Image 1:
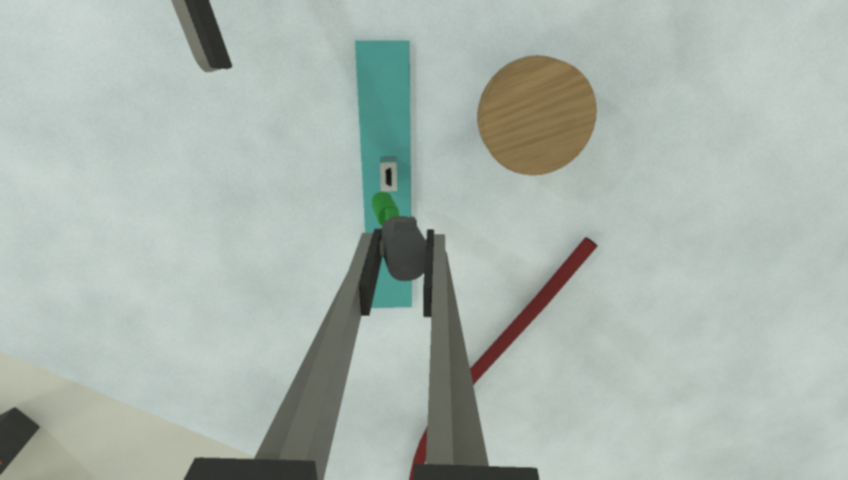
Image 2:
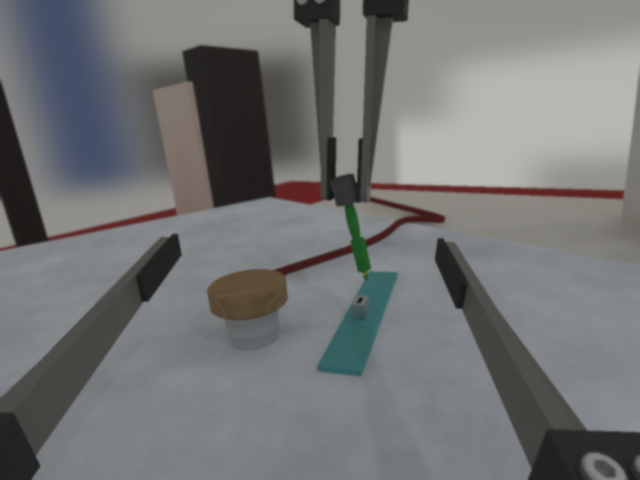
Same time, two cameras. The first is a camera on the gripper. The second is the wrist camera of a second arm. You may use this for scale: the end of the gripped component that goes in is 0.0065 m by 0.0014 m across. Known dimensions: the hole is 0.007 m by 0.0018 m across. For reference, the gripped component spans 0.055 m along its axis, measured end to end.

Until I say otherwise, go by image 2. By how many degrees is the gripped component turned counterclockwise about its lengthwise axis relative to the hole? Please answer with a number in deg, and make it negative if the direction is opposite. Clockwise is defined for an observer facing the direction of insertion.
0
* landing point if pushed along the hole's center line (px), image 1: [380, 188]
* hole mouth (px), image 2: [360, 300]
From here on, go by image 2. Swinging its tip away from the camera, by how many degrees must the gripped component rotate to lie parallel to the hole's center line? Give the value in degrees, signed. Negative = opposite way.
-1
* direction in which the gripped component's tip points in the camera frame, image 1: [-0.21, -0.36, 0.91]
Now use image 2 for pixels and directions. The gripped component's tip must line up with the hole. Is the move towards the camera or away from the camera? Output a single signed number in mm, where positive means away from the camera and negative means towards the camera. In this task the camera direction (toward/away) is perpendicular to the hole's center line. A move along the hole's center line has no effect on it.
-4
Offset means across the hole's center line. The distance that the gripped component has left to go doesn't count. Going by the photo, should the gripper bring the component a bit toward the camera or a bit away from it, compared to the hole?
A bit toward the camera, 4 mm.
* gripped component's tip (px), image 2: [367, 279]
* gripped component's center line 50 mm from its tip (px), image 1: [403, 249]
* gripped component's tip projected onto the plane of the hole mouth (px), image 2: [368, 297]
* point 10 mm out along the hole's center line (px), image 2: [359, 282]
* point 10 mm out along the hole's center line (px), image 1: [388, 185]
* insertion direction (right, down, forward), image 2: [0.09, 0.95, 0.29]
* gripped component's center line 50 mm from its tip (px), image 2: [344, 187]
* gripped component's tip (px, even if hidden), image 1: [379, 197]
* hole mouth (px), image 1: [388, 177]
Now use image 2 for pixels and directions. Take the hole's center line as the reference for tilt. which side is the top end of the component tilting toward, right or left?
left
